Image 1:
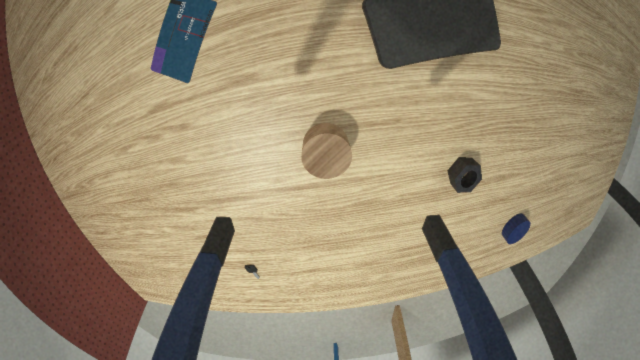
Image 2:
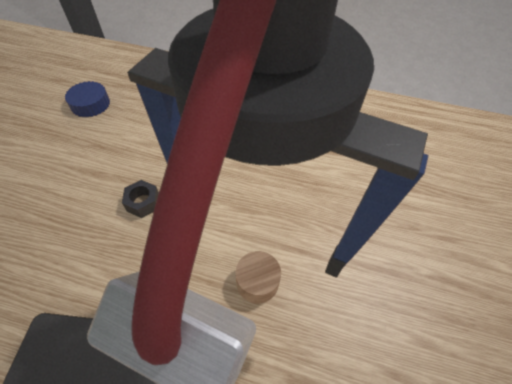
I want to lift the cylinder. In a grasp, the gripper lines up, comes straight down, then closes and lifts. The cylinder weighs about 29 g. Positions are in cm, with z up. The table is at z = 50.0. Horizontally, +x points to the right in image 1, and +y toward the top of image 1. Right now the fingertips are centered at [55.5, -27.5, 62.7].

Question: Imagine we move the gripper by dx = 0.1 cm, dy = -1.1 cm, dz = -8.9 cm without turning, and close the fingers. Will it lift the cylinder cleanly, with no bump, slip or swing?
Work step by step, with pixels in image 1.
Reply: Open fingertips: [266, 163] and [385, 163]
Their height above the table: 3.8 cm
Way in: clear.
Between the pads: nothing. They close 1.0 cm short of it.
Answer: No.

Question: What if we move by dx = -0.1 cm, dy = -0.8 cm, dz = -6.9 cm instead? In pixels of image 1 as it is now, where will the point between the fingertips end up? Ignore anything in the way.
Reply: [325, 172]

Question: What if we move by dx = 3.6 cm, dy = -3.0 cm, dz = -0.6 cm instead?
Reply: [383, 250]

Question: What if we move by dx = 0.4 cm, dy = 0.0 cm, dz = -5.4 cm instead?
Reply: [332, 173]

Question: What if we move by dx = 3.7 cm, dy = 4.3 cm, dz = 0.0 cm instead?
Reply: [414, 153]
